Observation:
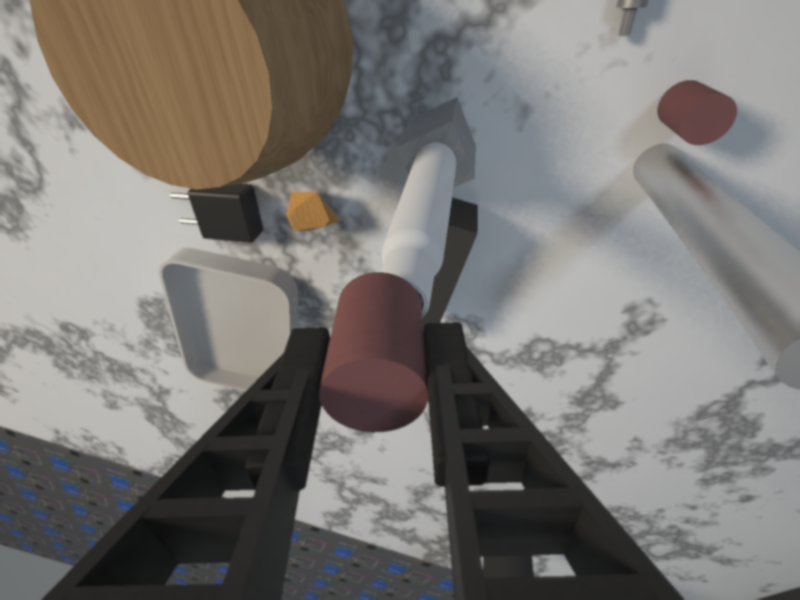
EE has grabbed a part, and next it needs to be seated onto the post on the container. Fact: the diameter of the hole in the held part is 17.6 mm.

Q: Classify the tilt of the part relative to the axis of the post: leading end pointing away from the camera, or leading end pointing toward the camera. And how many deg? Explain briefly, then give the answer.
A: Leading end at (379, 306)
30 mm back along its center line: (374, 392)
If it were straight, that would be at (351, 396)
The difference has a component of 8.1 px toward the camera
At about 3.0 px/mm, that's 8.1 / 3.0 = 2.7 mm
Its tail end leans asin(2.7 / 30) = 5° that way, so its leading end points away from the camera
Final answer: away, 5°

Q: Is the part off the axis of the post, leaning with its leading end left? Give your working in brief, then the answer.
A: Leading end at (379, 306)
30 mm back along its center line: (374, 392)
If it were straight, that would be at (351, 396)
The difference has a component of 20.7 px right
At about 4.85 px/mm, that's 20.7 / 4.85 = 4.3 mm
Its tail end leans asin(4.3 / 30) = 8° that way, so its leading end points left
Final answer: yes
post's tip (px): (400, 302)
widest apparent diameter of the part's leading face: 83 px
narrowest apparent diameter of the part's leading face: 66 px
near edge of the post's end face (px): (407, 280)
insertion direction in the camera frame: [0.16, -0.61, 0.78]
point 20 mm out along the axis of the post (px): (387, 354)
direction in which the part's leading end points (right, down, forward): [0.00, -0.57, 0.82]
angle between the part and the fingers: 0°
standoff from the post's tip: 4.7 mm
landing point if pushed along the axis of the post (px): (383, 296)
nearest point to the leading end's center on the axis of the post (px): (397, 313)
